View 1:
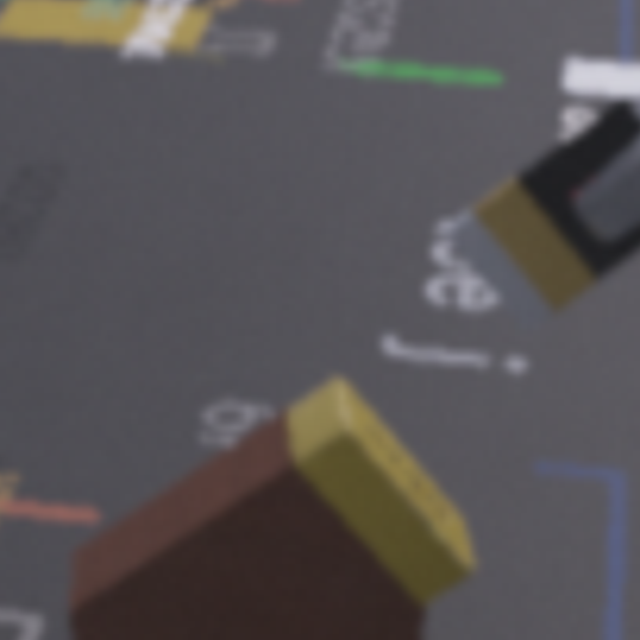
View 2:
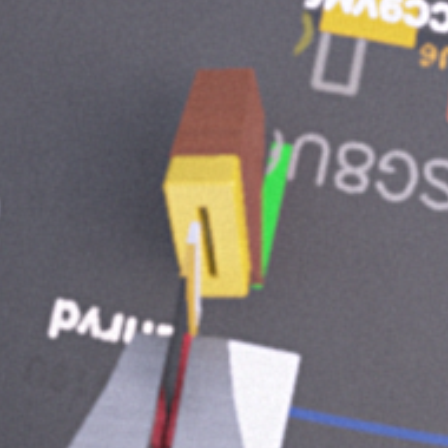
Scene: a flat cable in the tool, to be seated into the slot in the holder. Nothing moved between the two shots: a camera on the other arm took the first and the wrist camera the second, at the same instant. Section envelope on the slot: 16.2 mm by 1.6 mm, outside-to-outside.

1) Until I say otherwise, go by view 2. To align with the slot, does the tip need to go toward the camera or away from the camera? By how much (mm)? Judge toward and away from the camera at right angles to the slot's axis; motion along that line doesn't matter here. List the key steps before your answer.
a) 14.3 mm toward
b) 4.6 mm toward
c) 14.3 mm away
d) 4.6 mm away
View 2: tip at [195, 269], slot at [207, 244]
View 1: tip at [485, 283], slot at [409, 475]
Let g be the gap along the axis, d the offset away from view 2's camera, and s the offset to the right in view 2
s ≈ -1.1 mm
In view 2 it looks 3.5 mm out along the axis: 0.68 g + 0.74 d + 0.01 s = 3.5
In view 1 it looks 18.8 mm out along the axis: 0.97 g + 0.07 d + 0.23 s = 18.8
Solving: g = 20.7 mm, d = -14.3 mm
Final answer: c

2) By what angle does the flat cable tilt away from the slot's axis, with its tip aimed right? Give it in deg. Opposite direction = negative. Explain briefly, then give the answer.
Tip at [195, 269]
10 mm back along its center line: [186, 323]
If it were straight, that would be at [185, 325]
The difference has a component of 0.7 px right
At about 8.15 px/mm, that's 0.7 / 8.15 = 0.1 mm
Its tail end leans asin(0.1 / 10) = 1° that way, so its tip points left
Final answer: -1

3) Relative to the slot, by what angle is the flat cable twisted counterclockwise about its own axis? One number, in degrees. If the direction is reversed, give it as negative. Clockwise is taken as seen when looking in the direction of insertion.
-7
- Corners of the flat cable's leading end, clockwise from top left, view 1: [442, 231], [526, 331], [527, 334], [443, 234]
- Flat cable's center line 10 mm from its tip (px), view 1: [556, 230]
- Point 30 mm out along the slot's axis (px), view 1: [624, 333]
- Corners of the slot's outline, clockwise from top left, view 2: [196, 207], [206, 207], [217, 278], [208, 278]
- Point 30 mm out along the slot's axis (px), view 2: [182, 387]
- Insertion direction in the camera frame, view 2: [0.04, -0.63, 0.78]
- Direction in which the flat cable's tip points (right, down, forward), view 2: [0.02, -0.59, 0.80]
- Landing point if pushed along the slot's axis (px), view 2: [213, 178]
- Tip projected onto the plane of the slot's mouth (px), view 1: [337, 383]

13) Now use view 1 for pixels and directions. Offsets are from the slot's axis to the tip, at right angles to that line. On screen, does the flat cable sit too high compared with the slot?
Yes

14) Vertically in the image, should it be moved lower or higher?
Lower
